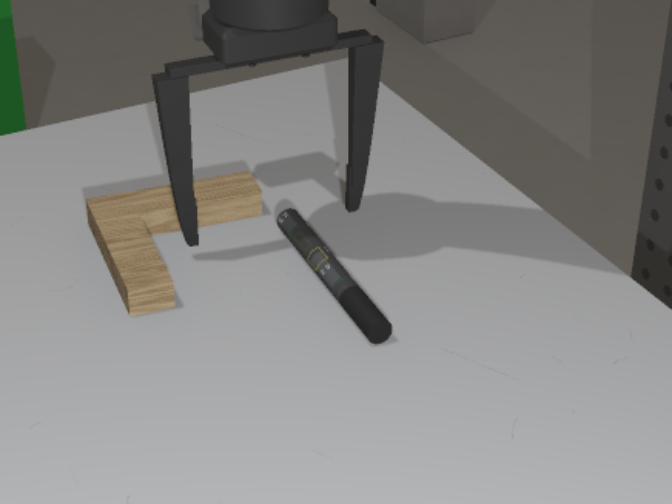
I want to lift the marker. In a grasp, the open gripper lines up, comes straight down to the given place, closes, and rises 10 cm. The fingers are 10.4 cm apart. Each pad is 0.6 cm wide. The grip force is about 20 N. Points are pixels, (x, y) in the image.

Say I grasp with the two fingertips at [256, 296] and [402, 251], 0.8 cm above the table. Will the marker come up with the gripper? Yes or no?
Yes
